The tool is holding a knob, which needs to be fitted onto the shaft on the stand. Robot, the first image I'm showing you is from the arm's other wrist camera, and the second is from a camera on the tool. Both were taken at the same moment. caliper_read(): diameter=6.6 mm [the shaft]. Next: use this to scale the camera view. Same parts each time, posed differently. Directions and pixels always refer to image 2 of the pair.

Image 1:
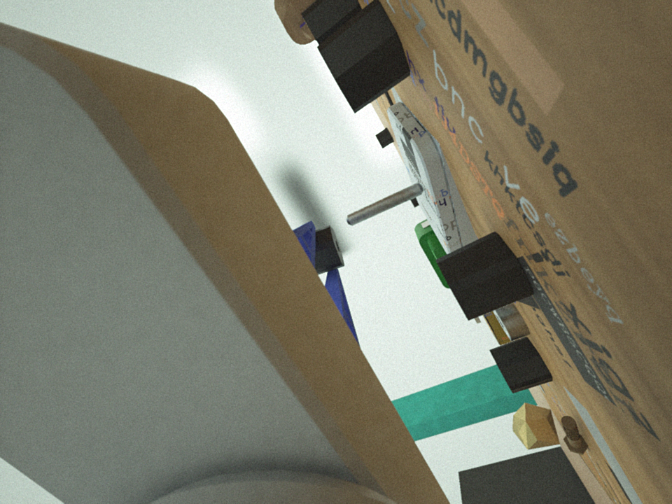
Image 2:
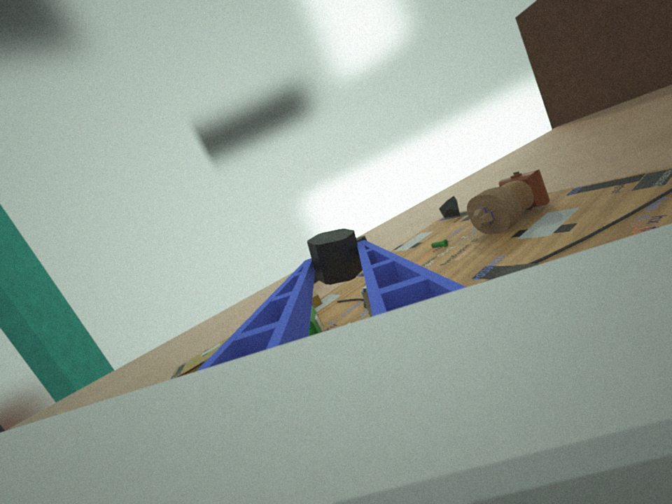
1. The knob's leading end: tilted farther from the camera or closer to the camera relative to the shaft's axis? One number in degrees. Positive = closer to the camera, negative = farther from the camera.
-5

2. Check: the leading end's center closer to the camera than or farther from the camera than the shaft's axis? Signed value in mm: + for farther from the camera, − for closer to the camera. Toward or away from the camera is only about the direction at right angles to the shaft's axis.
2

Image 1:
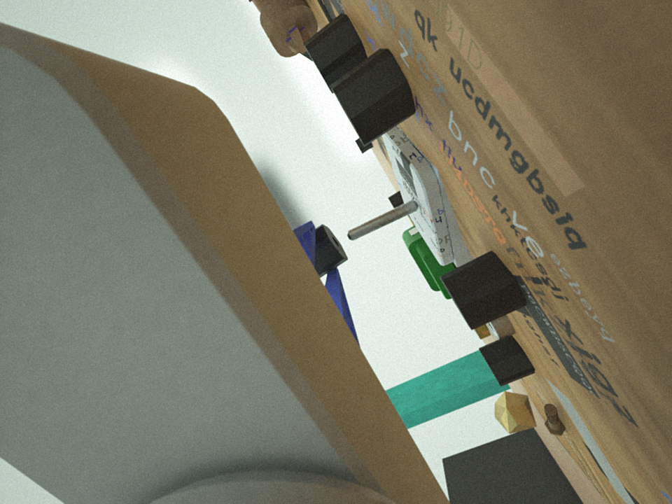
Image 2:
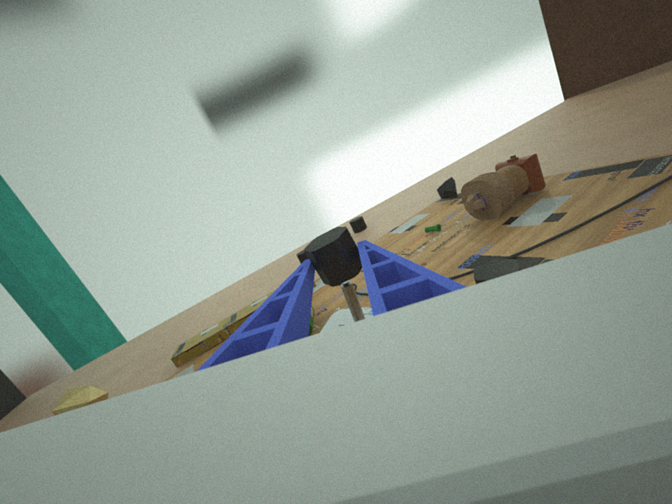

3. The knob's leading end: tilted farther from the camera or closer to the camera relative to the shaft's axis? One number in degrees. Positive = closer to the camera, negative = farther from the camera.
-1

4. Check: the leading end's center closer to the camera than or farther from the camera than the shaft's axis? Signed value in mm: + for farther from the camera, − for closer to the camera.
-4

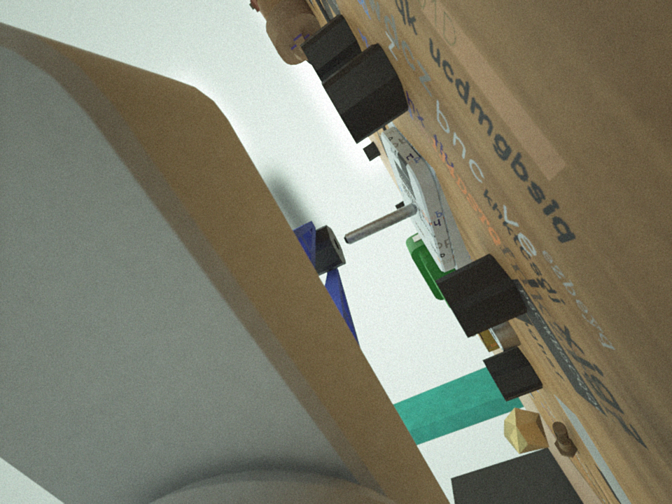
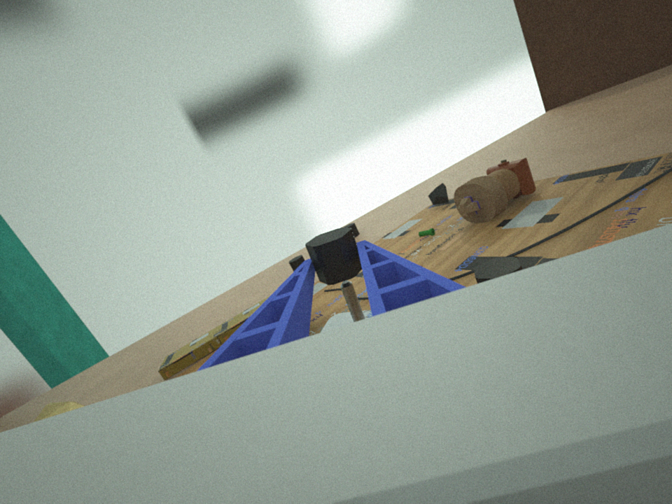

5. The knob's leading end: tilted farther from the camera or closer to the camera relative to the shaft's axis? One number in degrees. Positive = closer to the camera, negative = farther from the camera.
0

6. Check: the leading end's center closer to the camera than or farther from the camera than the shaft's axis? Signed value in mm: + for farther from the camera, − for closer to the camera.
0

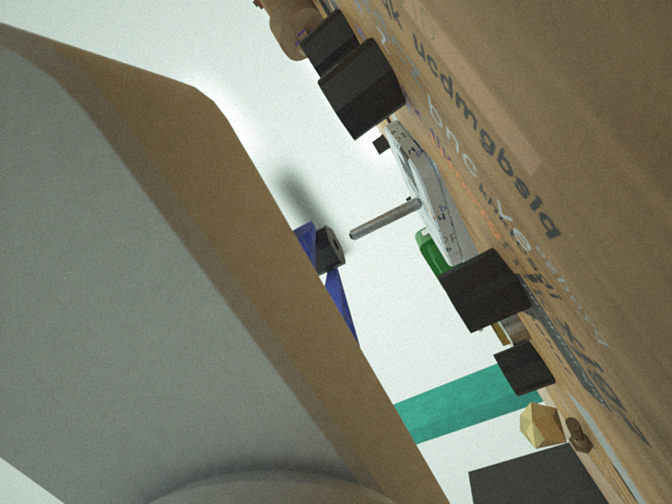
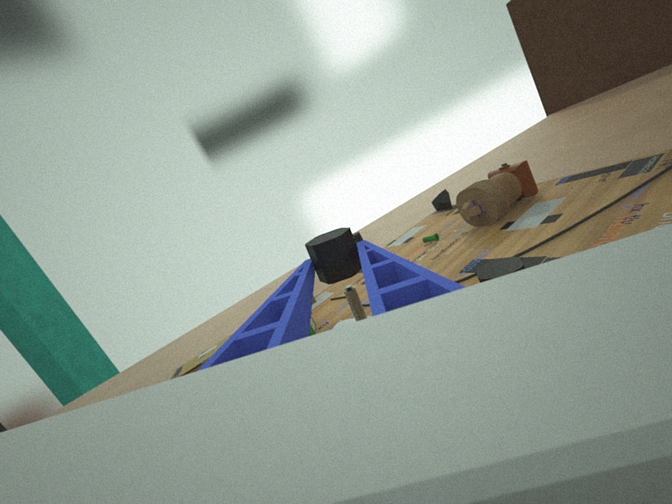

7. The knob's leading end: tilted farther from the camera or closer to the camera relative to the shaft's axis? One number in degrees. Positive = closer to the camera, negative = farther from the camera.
0

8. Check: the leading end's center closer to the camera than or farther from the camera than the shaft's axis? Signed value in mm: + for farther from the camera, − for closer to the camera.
-2

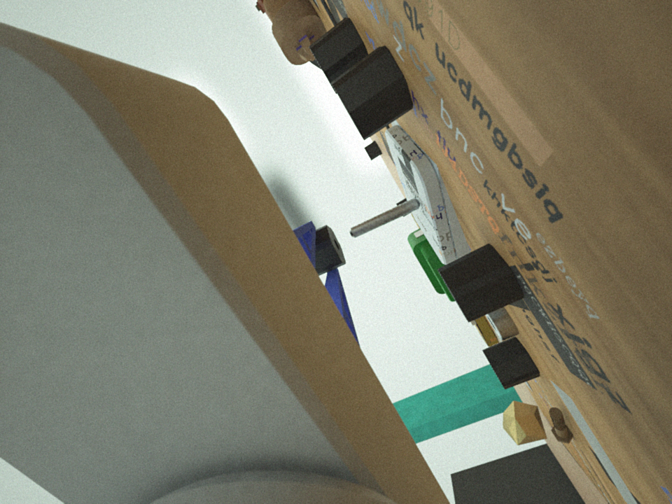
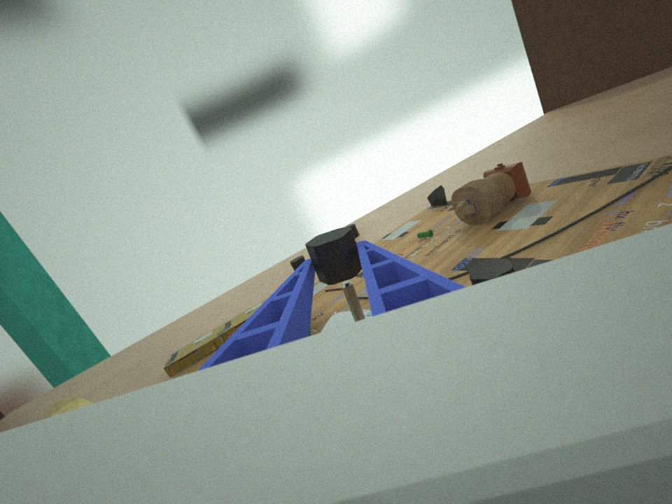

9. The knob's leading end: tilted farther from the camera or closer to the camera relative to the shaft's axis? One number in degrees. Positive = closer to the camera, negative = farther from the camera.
0

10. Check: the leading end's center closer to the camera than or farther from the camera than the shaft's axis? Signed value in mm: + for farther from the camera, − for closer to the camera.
-8
